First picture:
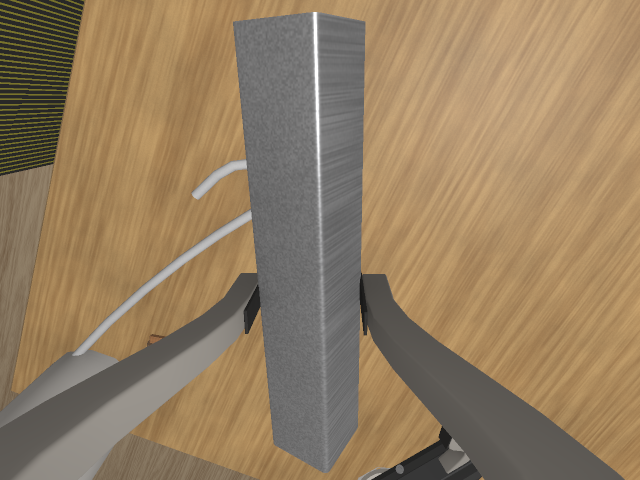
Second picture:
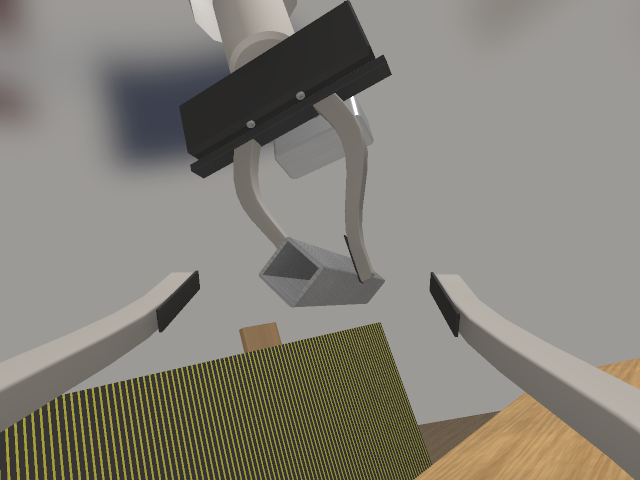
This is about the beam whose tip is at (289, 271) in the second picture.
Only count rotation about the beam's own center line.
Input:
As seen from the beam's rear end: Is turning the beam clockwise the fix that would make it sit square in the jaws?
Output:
no

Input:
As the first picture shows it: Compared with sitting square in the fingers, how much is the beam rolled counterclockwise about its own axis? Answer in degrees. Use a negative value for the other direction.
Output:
-30

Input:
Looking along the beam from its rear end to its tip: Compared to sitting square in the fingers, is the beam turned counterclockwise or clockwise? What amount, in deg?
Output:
clockwise, 30°
